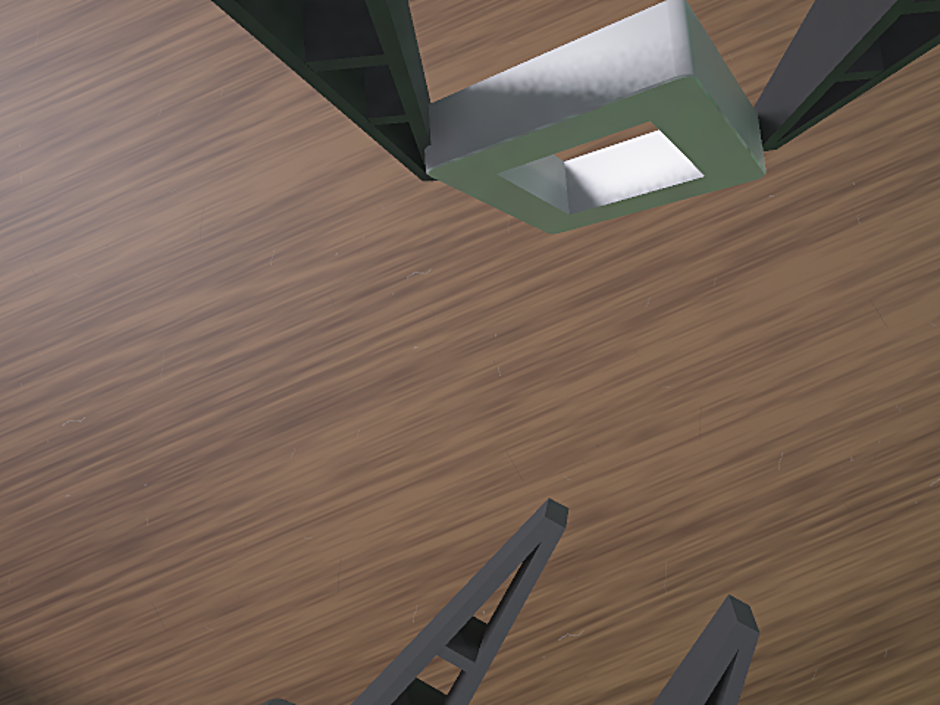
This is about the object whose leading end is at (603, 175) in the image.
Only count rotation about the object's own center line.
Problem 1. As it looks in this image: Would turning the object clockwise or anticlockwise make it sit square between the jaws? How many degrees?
clockwise, 31.1 degrees
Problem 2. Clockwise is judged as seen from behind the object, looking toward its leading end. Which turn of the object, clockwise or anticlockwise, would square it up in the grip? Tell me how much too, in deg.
anticlockwise, 31.1 degrees
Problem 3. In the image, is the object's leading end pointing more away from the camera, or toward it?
toward
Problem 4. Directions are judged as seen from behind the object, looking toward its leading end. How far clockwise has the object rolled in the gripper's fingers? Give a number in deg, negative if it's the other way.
31.1
